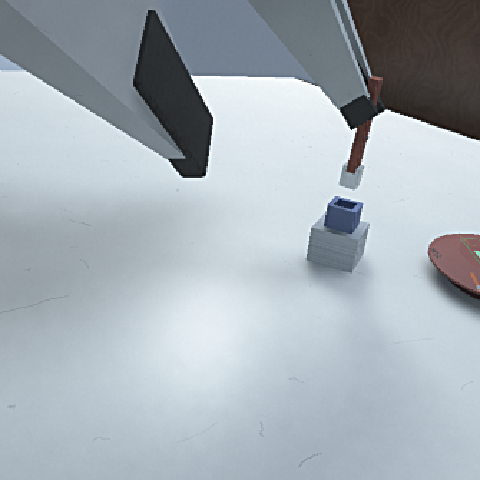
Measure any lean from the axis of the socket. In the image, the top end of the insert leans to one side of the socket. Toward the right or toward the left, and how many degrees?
Toward the right, 3°
